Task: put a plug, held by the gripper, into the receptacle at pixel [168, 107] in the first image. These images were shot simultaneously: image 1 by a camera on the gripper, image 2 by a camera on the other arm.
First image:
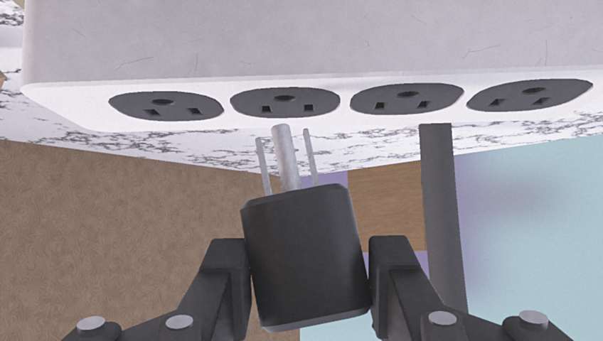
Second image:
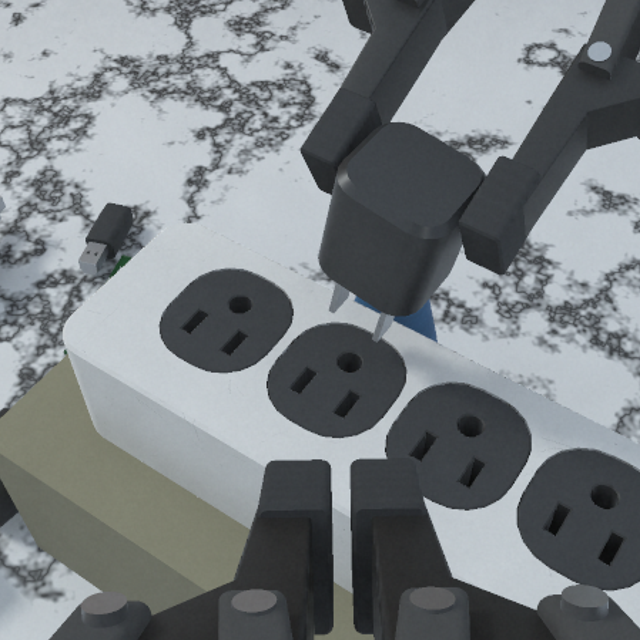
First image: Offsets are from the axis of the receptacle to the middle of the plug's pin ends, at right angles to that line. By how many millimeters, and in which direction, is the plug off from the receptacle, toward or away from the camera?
21.4 mm toward the camera
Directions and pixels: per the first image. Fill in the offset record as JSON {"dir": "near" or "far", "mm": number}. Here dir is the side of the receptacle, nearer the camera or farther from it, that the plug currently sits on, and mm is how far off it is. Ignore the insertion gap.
{"dir": "near", "mm": 21.4}
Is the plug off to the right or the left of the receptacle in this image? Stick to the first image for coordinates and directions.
The right
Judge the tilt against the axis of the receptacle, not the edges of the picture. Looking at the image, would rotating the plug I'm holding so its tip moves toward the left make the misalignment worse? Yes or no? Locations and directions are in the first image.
Yes
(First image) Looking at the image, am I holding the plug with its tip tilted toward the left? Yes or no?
Yes
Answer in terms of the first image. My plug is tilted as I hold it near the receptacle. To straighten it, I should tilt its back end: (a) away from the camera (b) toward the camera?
a
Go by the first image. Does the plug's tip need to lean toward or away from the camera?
It needs to lean toward the camera.
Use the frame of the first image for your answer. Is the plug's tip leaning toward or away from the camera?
It's leaning away from the camera.
